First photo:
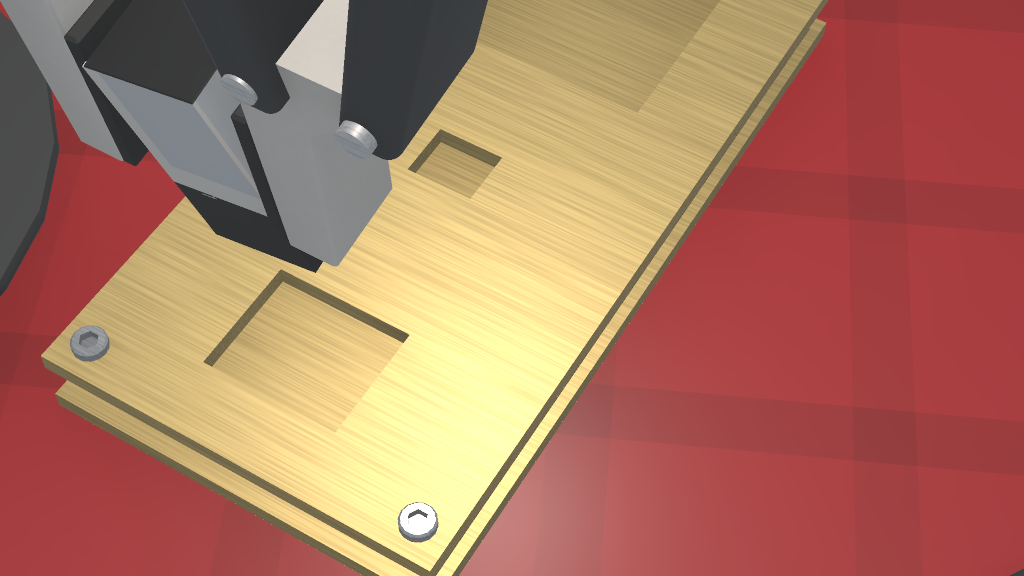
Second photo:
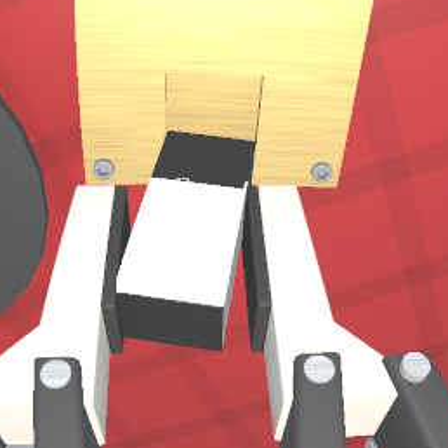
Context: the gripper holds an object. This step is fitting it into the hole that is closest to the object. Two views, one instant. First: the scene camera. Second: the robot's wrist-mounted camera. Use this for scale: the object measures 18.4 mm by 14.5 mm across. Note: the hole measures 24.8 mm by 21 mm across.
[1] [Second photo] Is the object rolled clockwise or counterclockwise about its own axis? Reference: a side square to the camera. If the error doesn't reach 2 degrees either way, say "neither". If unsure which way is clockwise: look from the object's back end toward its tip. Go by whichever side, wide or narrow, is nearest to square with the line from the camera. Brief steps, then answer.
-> Across its tip, its midline runs from (169, 155) to (253, 166)
Square to the camera, that would run from (169, 150) to (252, 172)
So it's rolled about 10° counterclockwise
=> Counterclockwise
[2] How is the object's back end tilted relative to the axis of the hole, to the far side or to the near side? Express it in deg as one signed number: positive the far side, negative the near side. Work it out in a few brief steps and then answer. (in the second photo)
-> Tip at (210, 160)
30 mm back along its center line: (182, 271)
If it were straight, that would be at (215, 248)
The difference has a component of 25.9 px to the far side
At about 4.38 px/mm, that's 25.9 / 4.38 = 5.9 mm
Its back end leans asin(5.9 / 30) = 11° that way, so its tip points to the near side
=> 11
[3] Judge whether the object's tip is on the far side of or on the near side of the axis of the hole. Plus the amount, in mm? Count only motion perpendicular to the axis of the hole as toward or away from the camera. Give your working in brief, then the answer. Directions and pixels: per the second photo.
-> The second photo: tip at (210, 160), hole at (212, 111)
The first photo: tip at (292, 213), hole at (307, 348)
Let g be the gap along the axis, d the offset away from the second photo's camera, and s the offset to the right in the second photo
s ≈ -1.0 mm
In the second photo it looks 10.6 mm out along the axis: 0.42 g + 0.91 d + 0.01 s = 10.6
In the first photo it looks 19.5 mm out along the axis: 0.56 g - 0.67 d - 0.49 s = 19.5
Solving: g = 30.9 mm, d = -2.6 mm
=> 2.6 mm to the near side
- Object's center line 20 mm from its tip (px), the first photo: (236, 134)
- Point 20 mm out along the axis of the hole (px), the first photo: (295, 273)
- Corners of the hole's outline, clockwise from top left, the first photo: (280, 269), (409, 334), (335, 432), (203, 362)
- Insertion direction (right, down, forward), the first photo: [-0.01, 0.58, 0.81]
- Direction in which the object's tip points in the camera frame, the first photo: [0.27, 0.49, 0.83]
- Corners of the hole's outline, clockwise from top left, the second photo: (165, 73), (263, 76), (256, 147), (164, 146)
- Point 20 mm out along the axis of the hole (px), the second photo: (214, 147)
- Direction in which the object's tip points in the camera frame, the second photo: [0.09, -0.82, 0.56]
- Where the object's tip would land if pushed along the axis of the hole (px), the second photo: (208, 102)
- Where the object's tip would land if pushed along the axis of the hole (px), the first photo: (310, 333)
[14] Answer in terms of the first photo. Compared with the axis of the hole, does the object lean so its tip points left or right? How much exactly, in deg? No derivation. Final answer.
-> 17 degrees right
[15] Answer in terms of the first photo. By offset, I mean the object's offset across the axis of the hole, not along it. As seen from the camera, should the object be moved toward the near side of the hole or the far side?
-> near
